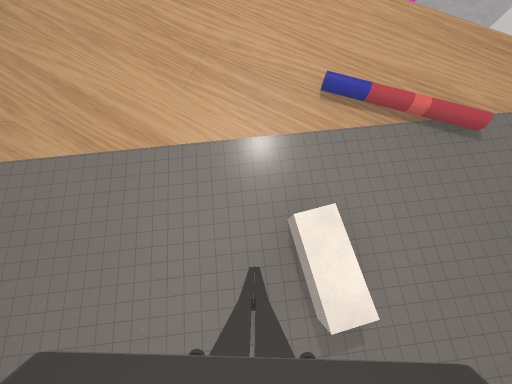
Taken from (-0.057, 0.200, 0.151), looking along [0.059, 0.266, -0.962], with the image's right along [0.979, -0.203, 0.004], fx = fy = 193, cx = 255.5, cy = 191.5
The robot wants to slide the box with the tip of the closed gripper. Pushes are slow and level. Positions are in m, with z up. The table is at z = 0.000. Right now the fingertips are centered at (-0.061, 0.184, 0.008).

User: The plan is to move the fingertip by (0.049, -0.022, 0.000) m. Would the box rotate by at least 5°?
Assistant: Yes.

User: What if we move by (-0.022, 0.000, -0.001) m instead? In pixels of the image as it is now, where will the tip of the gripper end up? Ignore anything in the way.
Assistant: (222, 278)

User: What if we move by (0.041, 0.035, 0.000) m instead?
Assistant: (298, 210)

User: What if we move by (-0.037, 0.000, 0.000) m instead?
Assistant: (200, 283)

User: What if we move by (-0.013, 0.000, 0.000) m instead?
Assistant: (236, 275)
